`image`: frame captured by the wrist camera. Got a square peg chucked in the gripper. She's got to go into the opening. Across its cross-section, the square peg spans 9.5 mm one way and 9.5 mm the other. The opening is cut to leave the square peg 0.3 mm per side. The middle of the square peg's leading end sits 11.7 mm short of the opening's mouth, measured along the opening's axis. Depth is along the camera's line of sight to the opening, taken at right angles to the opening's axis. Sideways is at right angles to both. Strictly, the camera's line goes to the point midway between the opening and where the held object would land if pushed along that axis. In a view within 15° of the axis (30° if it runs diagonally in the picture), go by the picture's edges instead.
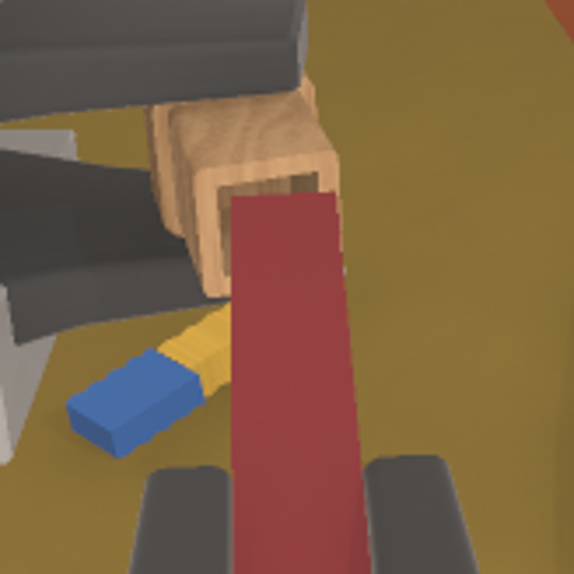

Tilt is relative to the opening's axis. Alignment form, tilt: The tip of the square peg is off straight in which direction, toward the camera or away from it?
The tip is off straight by 4° toward the camera.
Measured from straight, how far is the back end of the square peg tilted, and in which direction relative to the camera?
4°, away from the camera
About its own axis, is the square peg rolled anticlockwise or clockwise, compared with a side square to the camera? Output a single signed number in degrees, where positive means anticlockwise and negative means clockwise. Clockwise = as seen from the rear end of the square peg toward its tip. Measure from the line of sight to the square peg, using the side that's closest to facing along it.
0
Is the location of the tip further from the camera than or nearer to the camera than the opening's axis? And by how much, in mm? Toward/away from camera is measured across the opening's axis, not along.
nearer, 5.5 mm
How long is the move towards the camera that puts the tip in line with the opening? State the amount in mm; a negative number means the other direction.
-5.5
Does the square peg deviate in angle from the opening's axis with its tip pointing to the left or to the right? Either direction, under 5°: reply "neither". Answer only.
right
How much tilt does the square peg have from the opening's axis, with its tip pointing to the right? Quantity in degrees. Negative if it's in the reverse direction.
14
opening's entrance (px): (270, 224)
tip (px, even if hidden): (285, 232)
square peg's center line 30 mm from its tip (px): (296, 469)
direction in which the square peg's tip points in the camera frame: [-0.05, -0.58, 0.81]
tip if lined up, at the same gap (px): (297, 282)
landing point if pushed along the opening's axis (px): (258, 176)
